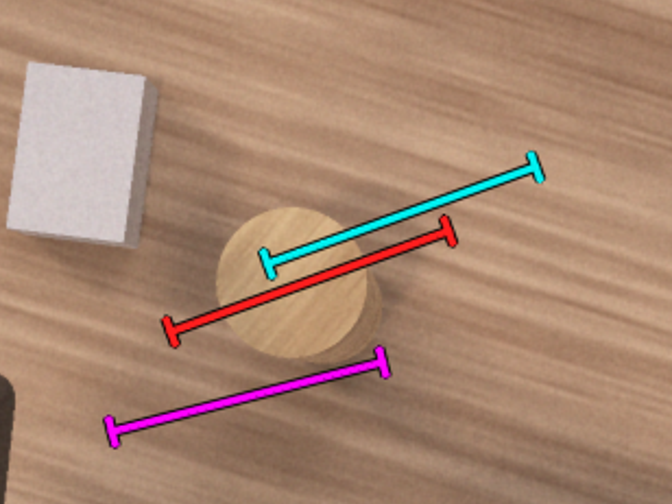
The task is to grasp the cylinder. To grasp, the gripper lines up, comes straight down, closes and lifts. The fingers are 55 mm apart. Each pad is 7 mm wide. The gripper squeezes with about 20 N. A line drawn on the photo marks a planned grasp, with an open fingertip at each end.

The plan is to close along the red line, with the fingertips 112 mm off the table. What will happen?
It's held firmly, and lifts cleanly.
